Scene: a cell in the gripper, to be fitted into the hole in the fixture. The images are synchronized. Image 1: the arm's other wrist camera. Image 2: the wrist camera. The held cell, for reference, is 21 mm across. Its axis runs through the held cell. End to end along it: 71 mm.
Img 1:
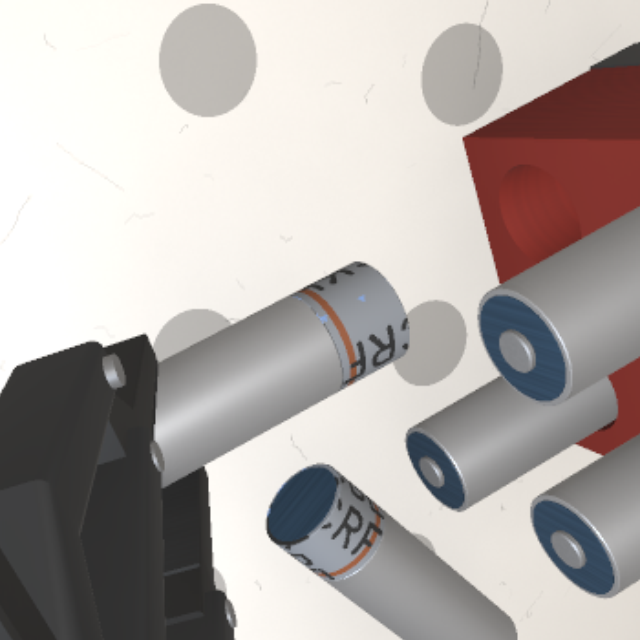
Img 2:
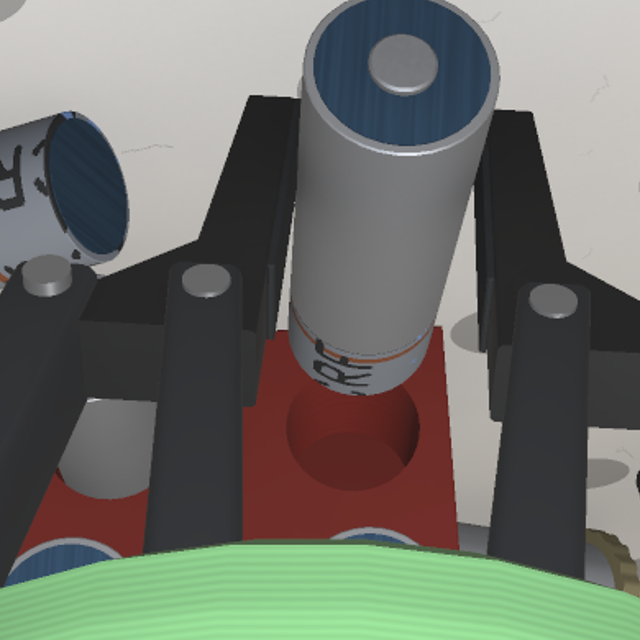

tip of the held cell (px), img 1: [376, 310]
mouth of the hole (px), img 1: [538, 217]
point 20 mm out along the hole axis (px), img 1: [458, 261]
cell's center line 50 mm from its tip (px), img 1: [157, 426]
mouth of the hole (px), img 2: [353, 426]
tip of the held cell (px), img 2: [359, 329]
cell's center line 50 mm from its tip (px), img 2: [386, 161]
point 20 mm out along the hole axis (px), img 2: [355, 379]
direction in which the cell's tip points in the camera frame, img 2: [-0.08, 0.49, 0.87]
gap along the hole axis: 40.6 mm
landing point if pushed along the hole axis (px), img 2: [353, 432]
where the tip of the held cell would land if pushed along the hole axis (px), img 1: [542, 218]
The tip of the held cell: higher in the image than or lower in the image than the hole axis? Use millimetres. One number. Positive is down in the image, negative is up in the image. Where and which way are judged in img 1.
0.5
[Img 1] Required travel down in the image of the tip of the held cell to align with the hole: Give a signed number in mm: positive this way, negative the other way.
-0.5
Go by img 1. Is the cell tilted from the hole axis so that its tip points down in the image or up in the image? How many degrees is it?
down, 1°
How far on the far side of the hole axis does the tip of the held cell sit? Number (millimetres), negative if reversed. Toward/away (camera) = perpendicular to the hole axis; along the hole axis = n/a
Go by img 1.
-0.9
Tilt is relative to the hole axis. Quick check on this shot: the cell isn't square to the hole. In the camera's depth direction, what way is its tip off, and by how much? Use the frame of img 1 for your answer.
Away from the camera, 3°
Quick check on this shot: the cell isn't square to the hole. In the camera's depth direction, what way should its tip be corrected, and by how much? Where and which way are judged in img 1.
Toward the camera, 3°
